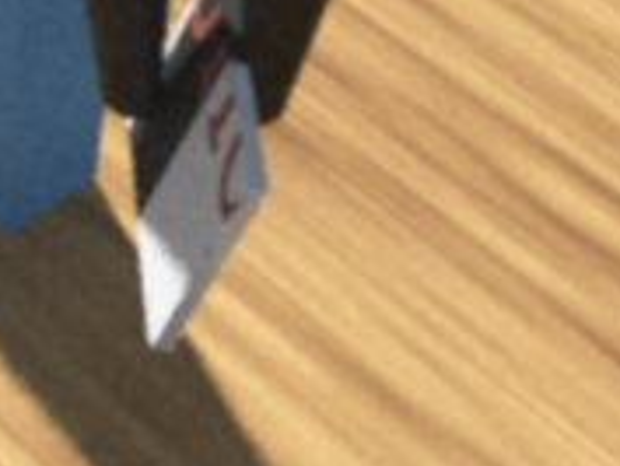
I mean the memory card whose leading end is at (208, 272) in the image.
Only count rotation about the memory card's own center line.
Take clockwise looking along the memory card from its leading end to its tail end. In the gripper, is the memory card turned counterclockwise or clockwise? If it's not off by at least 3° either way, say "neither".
clockwise

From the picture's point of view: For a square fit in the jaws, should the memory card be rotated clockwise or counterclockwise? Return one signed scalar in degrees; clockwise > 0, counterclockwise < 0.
-18

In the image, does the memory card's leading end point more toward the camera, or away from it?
toward
